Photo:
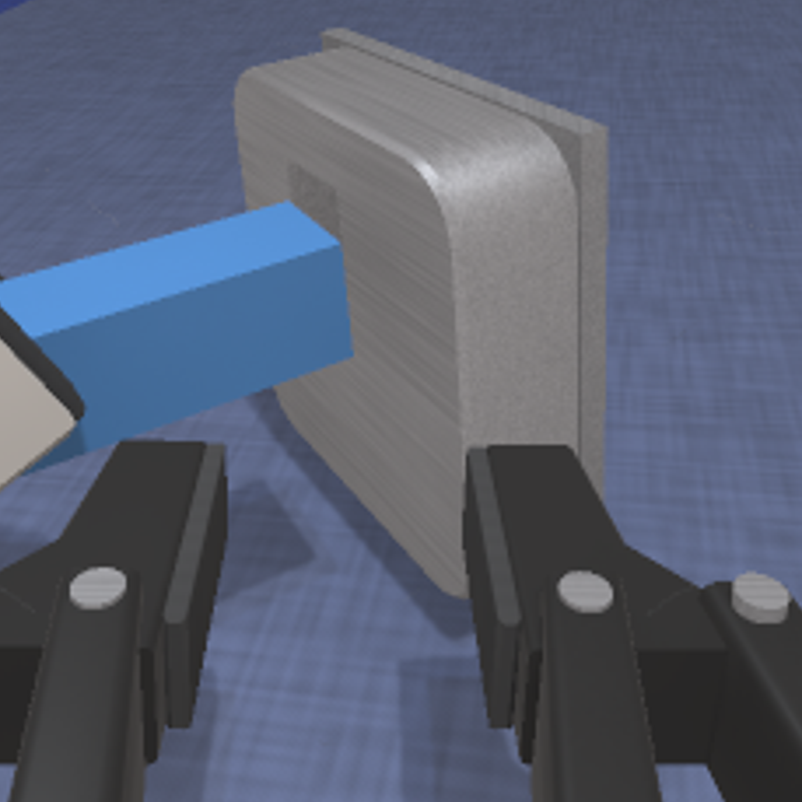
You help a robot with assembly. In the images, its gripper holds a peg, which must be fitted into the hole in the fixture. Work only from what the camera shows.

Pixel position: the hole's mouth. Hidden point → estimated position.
[315, 223]

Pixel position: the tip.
[319, 276]

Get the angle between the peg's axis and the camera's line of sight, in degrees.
70.4°

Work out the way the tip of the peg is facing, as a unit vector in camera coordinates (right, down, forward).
[0.87, -0.25, 0.42]

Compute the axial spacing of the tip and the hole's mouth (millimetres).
8.9 mm

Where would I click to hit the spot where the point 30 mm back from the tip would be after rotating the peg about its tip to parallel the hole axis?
[101, 349]

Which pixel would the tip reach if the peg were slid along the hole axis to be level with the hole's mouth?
[377, 257]

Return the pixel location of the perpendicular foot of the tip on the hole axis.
[262, 239]

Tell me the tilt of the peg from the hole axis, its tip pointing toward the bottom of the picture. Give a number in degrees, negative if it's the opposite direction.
0.6

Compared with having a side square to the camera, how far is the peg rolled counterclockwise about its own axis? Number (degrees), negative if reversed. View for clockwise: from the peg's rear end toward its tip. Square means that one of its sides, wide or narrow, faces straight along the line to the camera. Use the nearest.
-29.3

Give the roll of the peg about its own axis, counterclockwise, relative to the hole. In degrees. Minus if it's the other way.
0.2

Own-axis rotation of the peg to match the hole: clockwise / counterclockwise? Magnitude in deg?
Clockwise, 0.2°

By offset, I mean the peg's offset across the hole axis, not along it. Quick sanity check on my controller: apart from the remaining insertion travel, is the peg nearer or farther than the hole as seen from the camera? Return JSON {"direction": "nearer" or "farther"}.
{"direction": "nearer"}

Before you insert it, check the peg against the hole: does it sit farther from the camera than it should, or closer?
Closer
